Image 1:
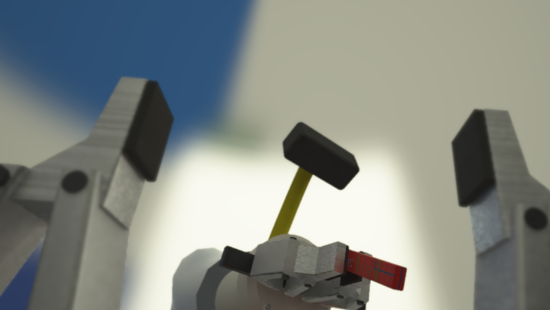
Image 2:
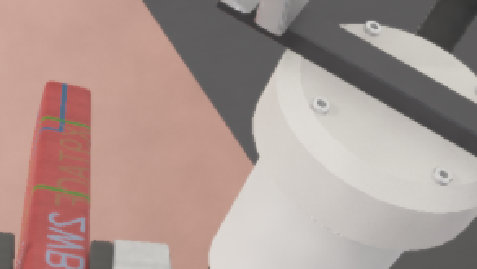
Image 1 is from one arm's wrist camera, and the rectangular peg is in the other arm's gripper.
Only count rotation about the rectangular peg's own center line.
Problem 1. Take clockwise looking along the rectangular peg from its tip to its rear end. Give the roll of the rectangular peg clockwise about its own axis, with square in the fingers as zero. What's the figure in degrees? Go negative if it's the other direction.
-8
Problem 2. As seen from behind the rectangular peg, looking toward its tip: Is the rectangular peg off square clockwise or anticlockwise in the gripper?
Clockwise
